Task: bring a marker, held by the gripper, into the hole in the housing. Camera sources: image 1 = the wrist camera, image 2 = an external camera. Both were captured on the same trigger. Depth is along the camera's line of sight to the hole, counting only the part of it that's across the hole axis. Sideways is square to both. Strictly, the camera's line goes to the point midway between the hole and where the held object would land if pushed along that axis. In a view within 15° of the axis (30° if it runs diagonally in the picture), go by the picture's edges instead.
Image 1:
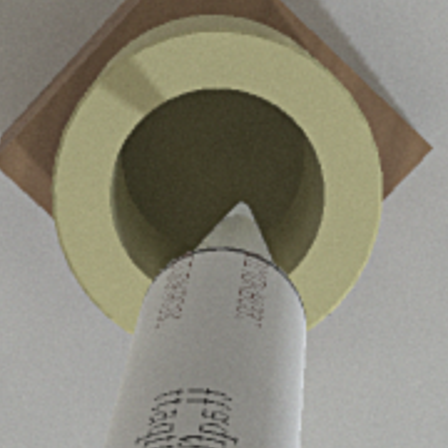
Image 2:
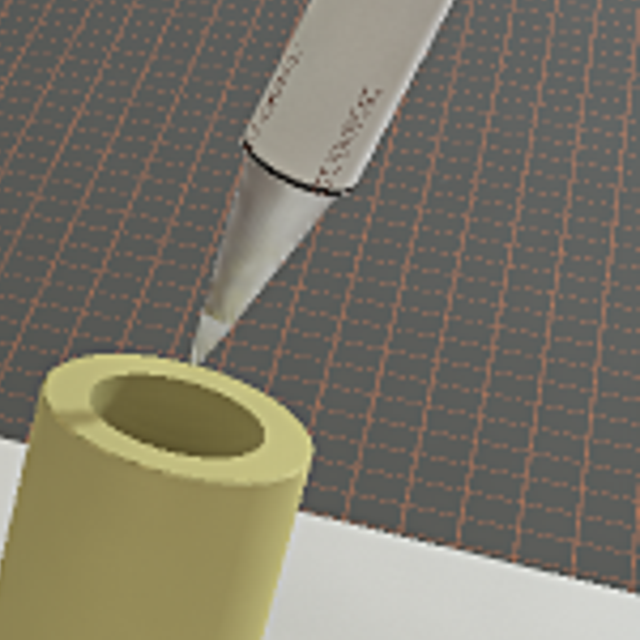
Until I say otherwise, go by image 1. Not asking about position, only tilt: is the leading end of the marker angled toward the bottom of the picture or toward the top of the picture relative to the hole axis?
Up

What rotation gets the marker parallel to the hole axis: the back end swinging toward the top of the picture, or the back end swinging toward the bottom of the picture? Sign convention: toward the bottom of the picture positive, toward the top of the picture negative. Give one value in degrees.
-11

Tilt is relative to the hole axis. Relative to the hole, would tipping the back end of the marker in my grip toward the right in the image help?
Yes

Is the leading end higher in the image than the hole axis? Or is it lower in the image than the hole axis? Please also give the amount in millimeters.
Lower, 0.5 mm

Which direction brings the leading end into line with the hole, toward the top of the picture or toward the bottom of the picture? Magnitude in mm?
Up, 0.5 mm

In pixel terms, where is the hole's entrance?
(217, 196)

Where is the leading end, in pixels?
(241, 209)

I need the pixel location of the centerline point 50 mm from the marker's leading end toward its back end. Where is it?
(206, 425)

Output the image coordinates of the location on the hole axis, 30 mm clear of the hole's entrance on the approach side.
(221, 239)

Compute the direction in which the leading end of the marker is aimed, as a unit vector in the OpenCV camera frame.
[0.07, -0.40, 0.91]

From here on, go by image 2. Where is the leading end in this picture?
(194, 361)

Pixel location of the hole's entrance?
(176, 415)

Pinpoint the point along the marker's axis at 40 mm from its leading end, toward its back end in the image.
(333, 93)

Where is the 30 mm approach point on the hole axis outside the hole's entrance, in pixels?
(232, 195)

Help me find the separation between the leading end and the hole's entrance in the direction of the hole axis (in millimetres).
6.6 mm

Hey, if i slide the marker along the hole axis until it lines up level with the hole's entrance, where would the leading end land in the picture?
(183, 408)

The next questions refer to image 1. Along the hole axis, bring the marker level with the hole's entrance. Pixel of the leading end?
(240, 201)
